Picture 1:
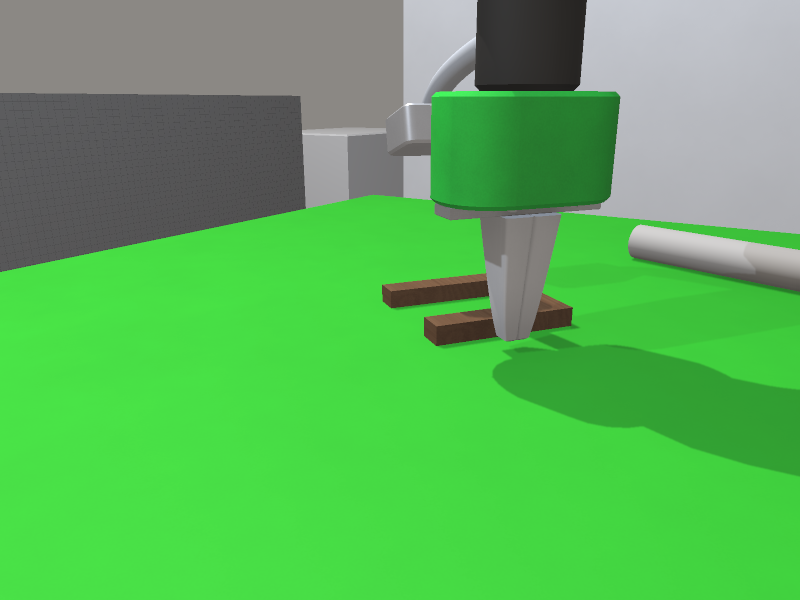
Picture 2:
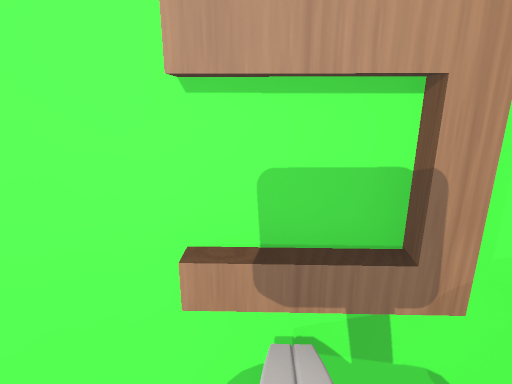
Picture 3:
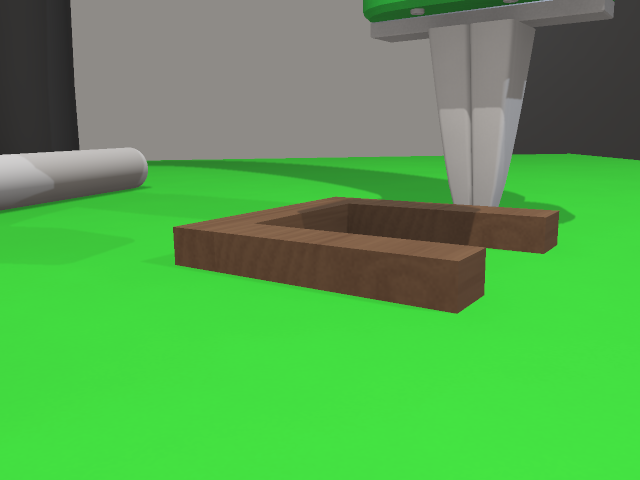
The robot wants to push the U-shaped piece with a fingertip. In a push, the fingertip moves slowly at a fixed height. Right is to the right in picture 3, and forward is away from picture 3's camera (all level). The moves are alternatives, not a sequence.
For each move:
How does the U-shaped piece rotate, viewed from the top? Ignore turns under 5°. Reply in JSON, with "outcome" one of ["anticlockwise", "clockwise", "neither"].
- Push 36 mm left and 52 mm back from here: {"outcome": "clockwise"}
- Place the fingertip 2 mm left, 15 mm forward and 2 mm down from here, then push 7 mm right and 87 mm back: {"outcome": "clockwise"}
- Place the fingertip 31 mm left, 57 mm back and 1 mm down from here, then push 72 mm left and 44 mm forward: {"outcome": "neither"}
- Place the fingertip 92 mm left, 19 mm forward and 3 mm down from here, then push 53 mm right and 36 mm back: {"outcome": "clockwise"}
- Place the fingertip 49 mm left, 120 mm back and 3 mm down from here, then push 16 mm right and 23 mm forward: {"outcome": "anticlockwise"}
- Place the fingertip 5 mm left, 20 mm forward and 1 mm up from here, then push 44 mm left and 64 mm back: {"outcome": "neither"}
